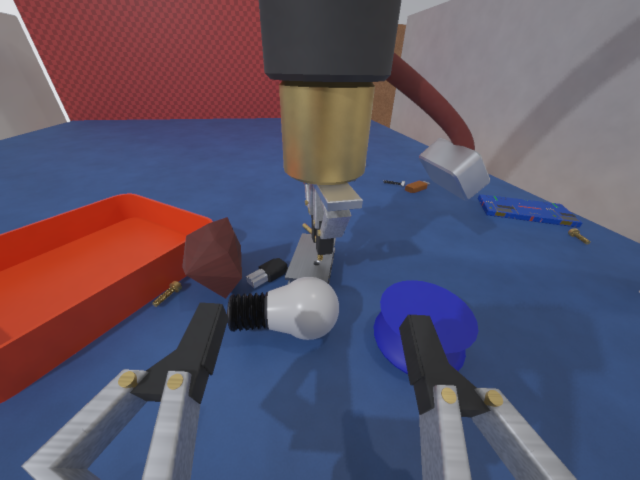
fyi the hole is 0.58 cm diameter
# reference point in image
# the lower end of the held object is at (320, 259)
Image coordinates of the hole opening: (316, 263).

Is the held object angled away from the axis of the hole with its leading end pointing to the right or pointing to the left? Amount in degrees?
Can't tell exactly from this view: somewhere between 19.0° left and 33.0° right. I'd look again from closer, or from another side.

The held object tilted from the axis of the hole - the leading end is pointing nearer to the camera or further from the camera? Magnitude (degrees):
Unclear from this view: somewhere between 45.0° nearer and 9.0° further. I'd look again from closer, or from another side.

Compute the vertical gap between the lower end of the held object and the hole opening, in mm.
3.9

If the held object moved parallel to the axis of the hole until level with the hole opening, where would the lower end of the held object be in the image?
(319, 262)
